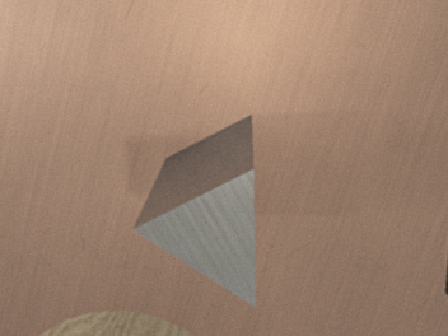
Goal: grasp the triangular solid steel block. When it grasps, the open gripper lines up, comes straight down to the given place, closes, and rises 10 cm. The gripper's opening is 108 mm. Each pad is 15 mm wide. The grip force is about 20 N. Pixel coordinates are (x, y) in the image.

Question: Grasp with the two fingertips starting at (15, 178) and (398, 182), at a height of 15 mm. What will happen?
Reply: It's held firmly, and lifts cleanly.
